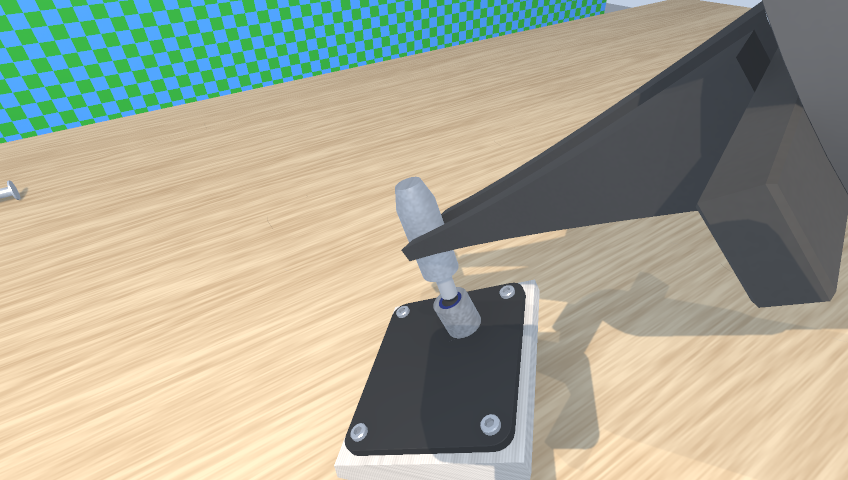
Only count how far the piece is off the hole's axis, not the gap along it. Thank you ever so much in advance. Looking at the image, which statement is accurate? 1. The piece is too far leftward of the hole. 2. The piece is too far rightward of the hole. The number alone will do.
2
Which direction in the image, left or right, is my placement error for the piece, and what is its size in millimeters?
Right, 0.7 mm
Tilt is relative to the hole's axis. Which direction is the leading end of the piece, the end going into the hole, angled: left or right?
left
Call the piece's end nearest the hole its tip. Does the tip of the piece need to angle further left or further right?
Further right
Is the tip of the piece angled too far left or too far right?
Too far left
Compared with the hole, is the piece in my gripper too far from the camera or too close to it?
It's too far from the camera.
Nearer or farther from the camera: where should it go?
nearer
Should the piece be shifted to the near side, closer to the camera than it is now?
Yes
